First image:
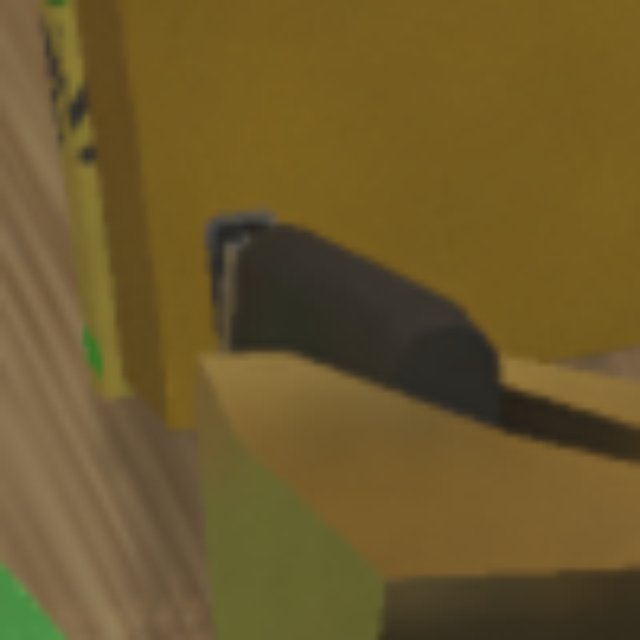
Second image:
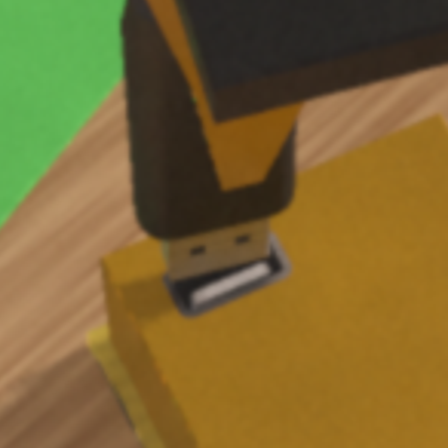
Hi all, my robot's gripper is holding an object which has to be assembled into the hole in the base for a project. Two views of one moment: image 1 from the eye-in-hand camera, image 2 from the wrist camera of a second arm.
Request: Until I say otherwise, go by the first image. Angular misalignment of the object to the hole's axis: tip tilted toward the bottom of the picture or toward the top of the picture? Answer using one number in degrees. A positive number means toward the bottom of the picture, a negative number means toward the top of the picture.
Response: 1

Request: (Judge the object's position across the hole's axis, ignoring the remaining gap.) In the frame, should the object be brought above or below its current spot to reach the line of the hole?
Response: Above

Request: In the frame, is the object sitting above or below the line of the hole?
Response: Below

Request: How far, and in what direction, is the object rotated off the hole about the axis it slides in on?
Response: 10 degrees clockwise

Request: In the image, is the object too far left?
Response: Yes

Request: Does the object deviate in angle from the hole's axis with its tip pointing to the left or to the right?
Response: right
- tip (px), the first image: (243, 306)
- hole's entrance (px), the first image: (247, 289)
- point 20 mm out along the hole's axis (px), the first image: (314, 333)
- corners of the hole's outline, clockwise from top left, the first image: (214, 226), (266, 218), (280, 350), (228, 359)
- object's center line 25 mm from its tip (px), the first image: (318, 361)
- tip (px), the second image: (215, 253)
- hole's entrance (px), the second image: (227, 273)
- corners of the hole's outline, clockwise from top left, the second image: (169, 277), (266, 235), (285, 270), (187, 312)
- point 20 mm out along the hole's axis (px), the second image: (224, 191)
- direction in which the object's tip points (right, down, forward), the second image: [-0.02, 0.52, 0.85]
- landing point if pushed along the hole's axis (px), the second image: (215, 266)
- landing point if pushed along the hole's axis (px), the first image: (234, 300)

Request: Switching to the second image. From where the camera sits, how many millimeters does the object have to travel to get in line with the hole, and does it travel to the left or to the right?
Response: 1.3 mm, to the right

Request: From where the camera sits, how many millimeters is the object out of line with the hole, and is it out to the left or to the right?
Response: 1.3 mm, to the left

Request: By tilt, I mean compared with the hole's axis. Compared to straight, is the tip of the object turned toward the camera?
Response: Yes

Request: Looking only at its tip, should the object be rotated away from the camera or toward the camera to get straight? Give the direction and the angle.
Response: Away from the camera, 3°

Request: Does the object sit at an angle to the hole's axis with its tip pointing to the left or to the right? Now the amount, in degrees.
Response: left, 1°
